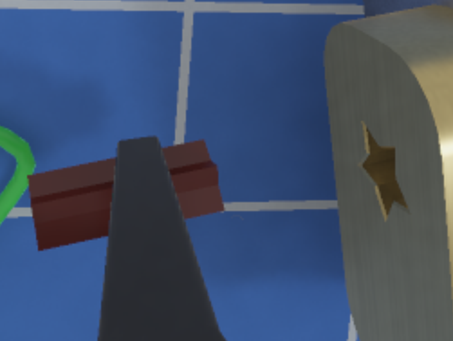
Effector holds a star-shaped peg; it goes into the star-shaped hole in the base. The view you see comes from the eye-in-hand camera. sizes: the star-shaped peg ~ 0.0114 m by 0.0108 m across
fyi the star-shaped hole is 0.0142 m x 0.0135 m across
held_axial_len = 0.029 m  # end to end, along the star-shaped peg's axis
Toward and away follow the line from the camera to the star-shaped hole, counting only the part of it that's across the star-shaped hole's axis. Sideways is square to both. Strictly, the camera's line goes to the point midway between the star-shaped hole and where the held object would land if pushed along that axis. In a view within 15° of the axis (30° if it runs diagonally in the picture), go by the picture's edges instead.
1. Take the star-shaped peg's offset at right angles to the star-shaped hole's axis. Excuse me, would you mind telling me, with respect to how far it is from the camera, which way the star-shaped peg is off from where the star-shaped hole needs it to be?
Too far from the camera
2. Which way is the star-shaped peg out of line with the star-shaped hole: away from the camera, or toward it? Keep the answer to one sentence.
It is out of line away from the camera.
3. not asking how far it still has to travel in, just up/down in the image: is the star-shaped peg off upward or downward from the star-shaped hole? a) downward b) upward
b
